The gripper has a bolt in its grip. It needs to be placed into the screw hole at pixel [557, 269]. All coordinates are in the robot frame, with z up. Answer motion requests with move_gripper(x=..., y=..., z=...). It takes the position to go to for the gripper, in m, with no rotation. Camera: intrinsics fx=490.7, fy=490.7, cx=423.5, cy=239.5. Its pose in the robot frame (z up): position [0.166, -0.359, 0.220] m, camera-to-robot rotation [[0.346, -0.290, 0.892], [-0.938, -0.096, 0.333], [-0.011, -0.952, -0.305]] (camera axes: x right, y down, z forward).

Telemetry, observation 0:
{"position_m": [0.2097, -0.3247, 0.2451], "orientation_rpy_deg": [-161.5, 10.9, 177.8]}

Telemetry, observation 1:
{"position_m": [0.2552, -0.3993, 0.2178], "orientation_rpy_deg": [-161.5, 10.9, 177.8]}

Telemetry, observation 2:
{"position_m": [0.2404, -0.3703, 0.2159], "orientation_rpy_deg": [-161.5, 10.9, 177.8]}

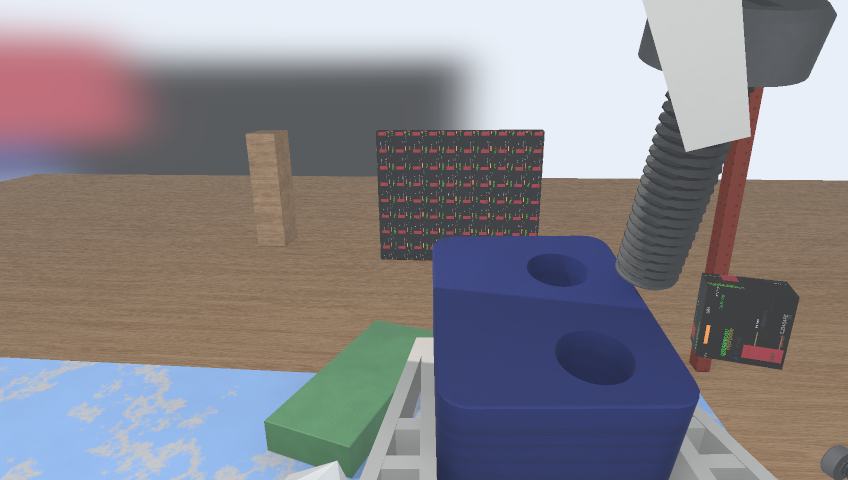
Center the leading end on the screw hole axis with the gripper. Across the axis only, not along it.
move_gripper(x=0.2415, y=-0.3564, z=0.2171)
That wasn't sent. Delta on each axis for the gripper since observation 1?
[-0.0148, 0.0290, -0.0019]
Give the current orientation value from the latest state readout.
[-161.5, 10.9, 177.8]
